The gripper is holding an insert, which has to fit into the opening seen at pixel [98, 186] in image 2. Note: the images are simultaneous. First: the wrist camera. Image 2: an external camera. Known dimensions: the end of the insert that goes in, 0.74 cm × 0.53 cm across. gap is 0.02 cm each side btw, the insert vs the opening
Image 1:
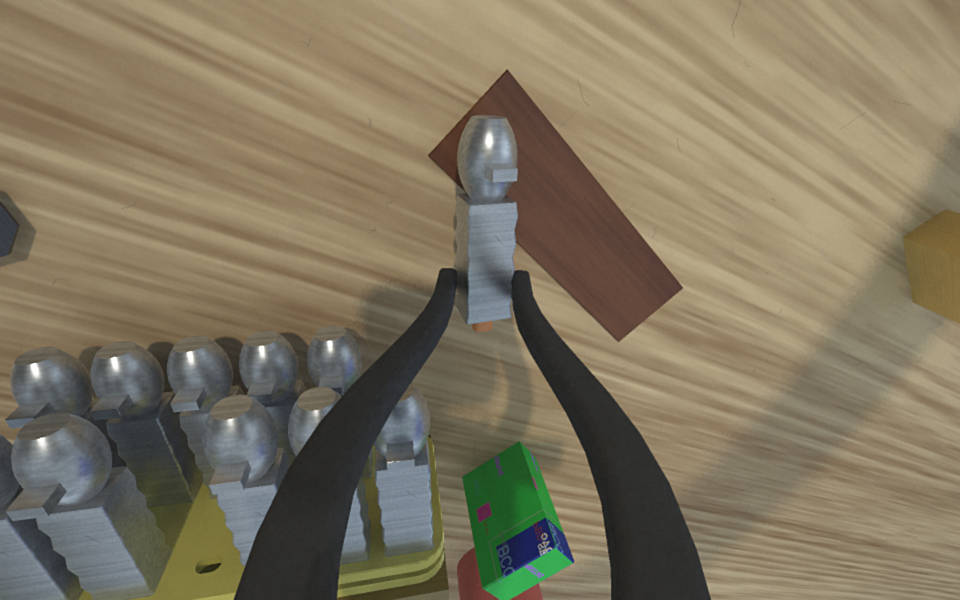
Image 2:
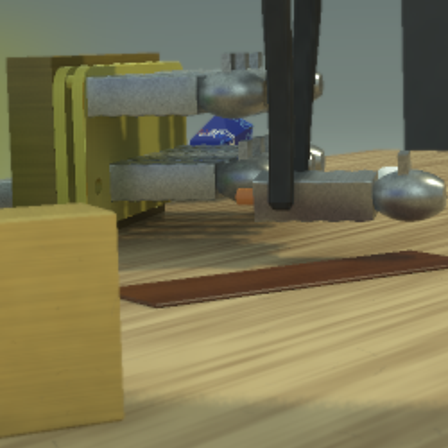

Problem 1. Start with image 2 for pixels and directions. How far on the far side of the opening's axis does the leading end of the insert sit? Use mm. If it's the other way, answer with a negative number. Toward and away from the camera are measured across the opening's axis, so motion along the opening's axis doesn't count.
-30.5
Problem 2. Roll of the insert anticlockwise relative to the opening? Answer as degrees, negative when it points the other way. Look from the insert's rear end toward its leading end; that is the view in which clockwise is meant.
+8
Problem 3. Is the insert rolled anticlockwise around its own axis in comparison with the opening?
yes
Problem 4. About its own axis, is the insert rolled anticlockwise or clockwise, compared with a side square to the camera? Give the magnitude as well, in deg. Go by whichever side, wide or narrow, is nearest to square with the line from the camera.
Unclear from this view: probably between 13° clockwise and 26° anticlockwise. I'd look again from closer, or from another side.
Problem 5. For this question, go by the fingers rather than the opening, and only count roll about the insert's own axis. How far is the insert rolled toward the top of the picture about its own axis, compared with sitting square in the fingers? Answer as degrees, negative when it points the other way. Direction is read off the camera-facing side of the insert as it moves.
-20
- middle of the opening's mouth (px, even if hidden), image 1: [405, 458]
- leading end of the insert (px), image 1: [482, 327]
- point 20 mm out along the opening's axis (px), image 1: [402, 422]
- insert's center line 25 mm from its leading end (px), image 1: [484, 264]
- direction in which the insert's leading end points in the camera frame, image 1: [-0.02, 0.88, 0.48]
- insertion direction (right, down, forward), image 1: [-0.02, 0.88, 0.48]
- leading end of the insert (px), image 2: [238, 196]
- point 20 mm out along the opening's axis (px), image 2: [151, 186]
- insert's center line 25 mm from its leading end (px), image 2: [310, 196]
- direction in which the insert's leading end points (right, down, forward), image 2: [-0.99, 0.01, 0.15]
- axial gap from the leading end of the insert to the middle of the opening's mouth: 60.1 mm
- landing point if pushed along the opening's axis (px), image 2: [68, 197]
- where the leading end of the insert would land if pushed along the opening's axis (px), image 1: [478, 447]
